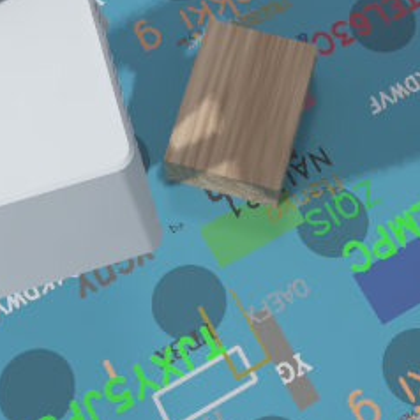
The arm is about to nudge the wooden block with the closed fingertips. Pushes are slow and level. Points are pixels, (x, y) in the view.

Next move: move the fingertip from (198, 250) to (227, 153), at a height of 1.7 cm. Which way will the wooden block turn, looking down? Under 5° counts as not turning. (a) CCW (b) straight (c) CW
b

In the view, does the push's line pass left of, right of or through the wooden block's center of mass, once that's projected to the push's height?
Through it

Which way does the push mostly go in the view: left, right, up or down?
up
